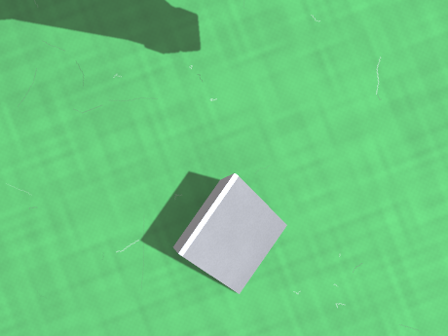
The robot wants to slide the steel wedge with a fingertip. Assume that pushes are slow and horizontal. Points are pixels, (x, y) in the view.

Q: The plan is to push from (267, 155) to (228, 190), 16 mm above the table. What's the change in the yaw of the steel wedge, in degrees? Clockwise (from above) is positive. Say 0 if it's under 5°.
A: -23
